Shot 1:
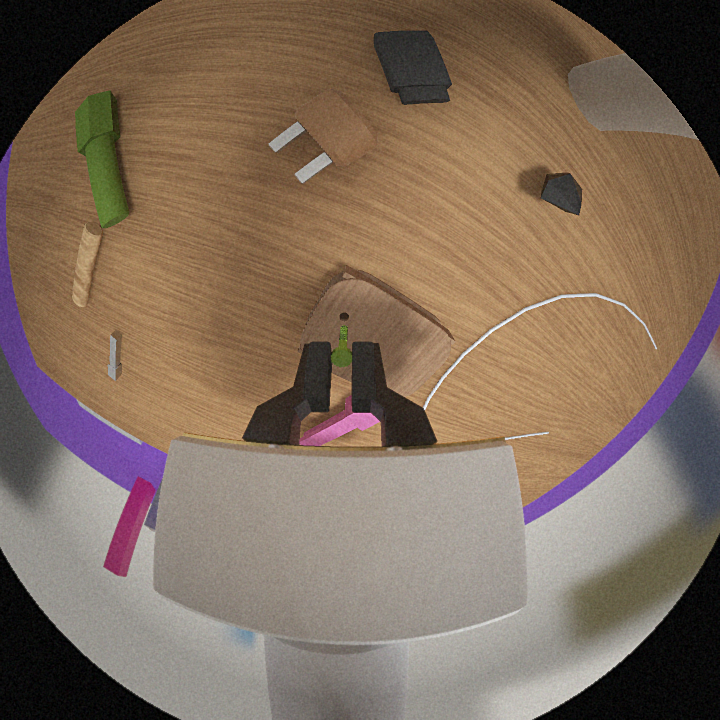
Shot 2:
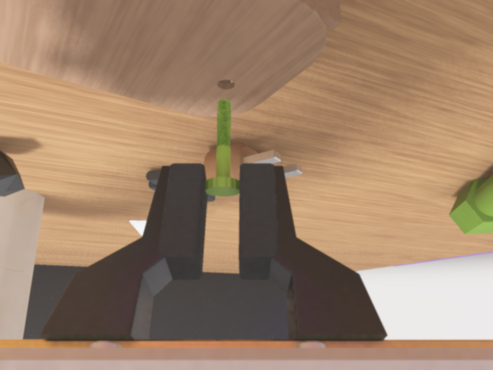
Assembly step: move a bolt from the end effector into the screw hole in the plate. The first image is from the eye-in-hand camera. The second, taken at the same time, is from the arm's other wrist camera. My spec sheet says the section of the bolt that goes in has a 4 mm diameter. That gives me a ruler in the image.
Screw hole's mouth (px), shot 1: [344, 316]
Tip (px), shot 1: [344, 328]
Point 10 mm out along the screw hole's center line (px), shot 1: [343, 325]
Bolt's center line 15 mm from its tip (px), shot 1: [342, 343]
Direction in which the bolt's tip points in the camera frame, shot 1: [0.00, -0.58, 0.82]
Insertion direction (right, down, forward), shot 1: [0.00, -0.58, 0.82]
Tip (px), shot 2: [224, 102]
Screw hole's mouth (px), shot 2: [225, 84]
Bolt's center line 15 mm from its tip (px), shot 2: [223, 150]
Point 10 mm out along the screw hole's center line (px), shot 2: [225, 114]
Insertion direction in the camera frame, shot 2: [0.00, -0.95, 0.31]
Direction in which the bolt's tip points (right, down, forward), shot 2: [0.00, -0.95, 0.31]
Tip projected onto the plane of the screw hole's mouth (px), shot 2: [224, 79]
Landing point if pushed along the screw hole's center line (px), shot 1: [344, 321]

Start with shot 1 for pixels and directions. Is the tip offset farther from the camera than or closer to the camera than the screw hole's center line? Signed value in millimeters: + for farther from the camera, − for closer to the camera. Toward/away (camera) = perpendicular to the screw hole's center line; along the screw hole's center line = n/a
2.9

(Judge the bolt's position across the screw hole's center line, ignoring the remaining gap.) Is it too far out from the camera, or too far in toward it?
Too far out from the camera, 2.9 mm.
